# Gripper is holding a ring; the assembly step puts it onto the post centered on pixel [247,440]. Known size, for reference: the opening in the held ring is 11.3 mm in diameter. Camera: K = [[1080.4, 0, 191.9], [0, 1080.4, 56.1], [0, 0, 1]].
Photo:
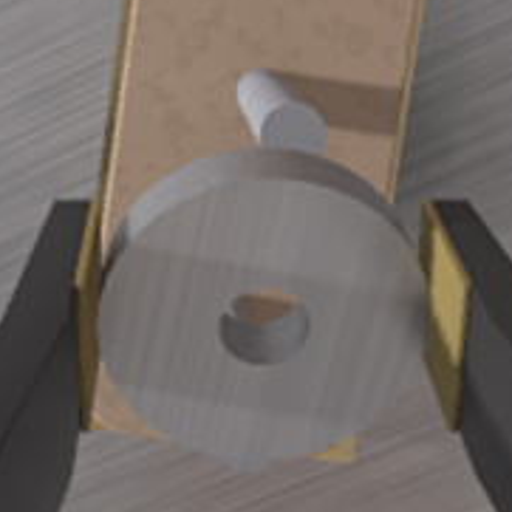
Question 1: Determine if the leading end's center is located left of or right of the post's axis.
right

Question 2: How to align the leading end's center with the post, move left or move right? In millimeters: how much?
left, 5.5 mm

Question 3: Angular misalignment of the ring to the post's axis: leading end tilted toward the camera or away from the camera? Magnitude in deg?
toward, 17°

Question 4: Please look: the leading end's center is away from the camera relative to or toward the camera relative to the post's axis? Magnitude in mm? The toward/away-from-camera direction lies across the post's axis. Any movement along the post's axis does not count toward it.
toward, 25.9 mm

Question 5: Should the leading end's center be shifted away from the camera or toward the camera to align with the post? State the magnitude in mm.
away, 25.9 mm
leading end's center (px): (258, 287)
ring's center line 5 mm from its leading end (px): (261, 309)
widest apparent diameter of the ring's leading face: 313 px
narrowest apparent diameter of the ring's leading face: 266 px
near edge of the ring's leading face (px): (230, 149)
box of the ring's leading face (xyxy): [101, 146, 413, 415]
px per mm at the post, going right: 6.8
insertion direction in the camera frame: [-0.01, -0.07, 1.00]
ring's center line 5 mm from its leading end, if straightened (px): (261, 299)
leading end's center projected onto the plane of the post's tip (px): (251, 261)
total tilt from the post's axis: 17°
